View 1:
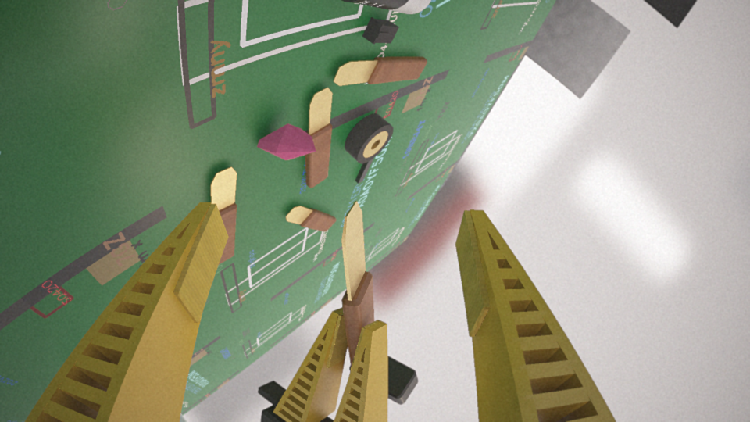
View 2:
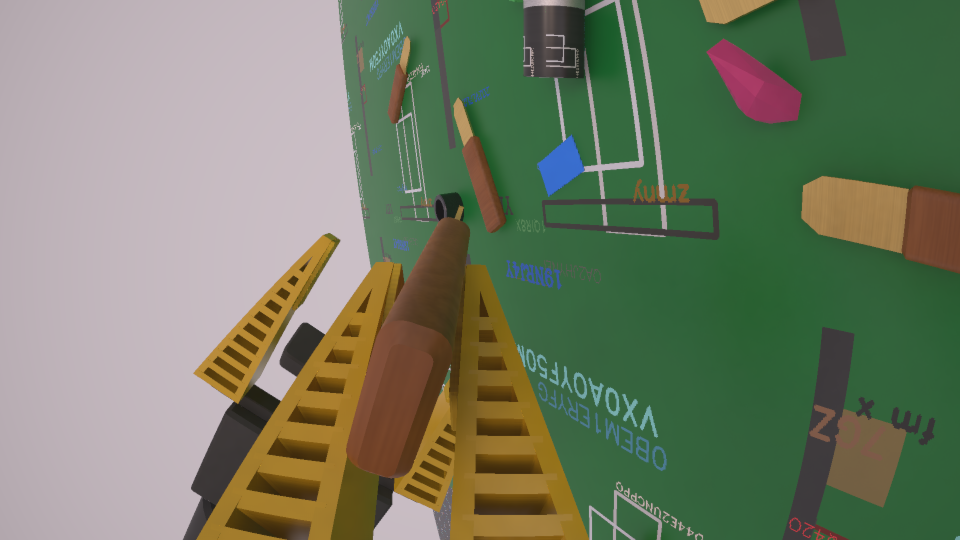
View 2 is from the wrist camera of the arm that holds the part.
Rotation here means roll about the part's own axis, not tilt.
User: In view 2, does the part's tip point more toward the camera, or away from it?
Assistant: away
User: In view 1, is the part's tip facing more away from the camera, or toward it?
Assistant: toward
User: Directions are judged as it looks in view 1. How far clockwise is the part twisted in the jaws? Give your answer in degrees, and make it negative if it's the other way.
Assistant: -18
